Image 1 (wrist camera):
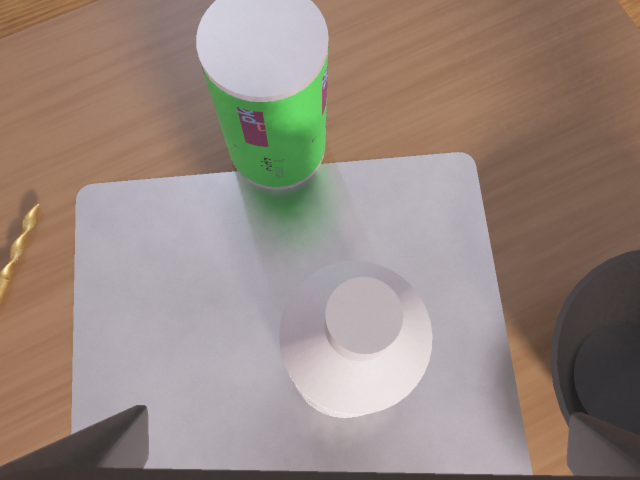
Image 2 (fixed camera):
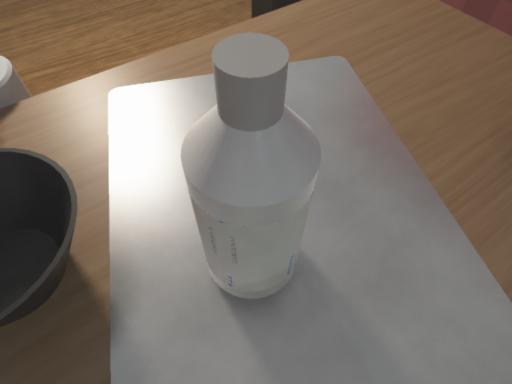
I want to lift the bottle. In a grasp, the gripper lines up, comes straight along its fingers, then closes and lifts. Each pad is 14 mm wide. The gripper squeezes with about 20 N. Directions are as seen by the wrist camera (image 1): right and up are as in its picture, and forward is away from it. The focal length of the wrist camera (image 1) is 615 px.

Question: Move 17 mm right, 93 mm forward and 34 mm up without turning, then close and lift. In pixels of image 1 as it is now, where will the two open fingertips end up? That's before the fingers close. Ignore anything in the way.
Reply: [257, 273] and [516, 278]

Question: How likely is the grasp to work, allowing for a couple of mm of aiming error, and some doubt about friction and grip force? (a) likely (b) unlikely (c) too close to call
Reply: a

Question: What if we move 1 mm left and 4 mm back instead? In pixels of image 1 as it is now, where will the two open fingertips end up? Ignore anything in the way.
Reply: [139, 437] and [570, 444]

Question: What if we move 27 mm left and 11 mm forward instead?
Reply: [57, 418] and [448, 425]
